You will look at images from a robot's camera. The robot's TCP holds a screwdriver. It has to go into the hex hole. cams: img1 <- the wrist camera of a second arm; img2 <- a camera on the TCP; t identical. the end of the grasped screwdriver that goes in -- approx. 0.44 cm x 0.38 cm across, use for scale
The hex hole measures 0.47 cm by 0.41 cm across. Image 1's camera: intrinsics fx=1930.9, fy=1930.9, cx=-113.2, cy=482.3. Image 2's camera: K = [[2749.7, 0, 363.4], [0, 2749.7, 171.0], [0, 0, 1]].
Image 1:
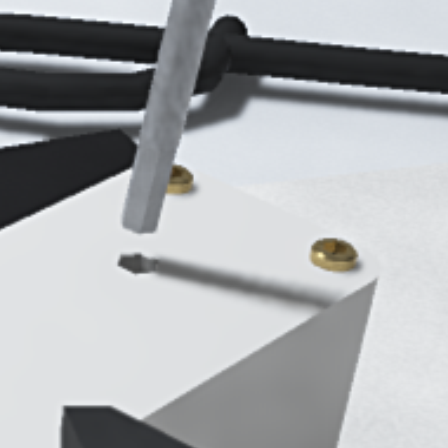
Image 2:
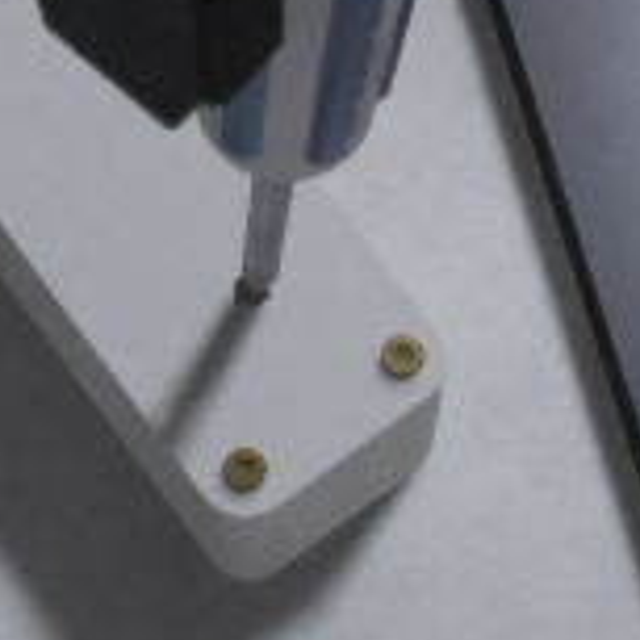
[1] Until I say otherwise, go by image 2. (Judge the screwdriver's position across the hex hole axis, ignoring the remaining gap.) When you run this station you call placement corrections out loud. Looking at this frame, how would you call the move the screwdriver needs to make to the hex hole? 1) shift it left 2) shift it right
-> 1

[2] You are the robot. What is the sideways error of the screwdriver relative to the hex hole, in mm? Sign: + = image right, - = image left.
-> +1.0 mm

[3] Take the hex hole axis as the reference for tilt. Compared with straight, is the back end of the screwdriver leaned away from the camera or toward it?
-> Toward the camera

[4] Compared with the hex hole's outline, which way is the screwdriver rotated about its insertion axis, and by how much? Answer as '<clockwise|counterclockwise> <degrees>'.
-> counterclockwise 12.0

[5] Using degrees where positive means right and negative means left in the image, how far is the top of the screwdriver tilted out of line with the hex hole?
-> 2.3°

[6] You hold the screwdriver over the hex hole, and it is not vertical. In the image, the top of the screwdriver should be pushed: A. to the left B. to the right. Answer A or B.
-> A

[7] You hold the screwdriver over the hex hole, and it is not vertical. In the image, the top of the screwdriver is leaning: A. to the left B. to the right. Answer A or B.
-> B
